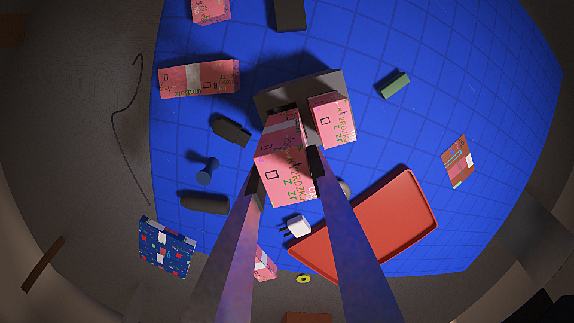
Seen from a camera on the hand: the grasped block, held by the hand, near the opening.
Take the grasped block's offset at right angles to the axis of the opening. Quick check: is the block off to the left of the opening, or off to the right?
It's off to the right.
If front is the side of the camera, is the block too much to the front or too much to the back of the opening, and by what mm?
Too much to the back, 4 mm.
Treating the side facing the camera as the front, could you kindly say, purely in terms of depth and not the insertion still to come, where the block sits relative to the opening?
Behind it
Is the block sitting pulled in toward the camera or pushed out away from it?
Pushed out away from the camera, 4 mm.
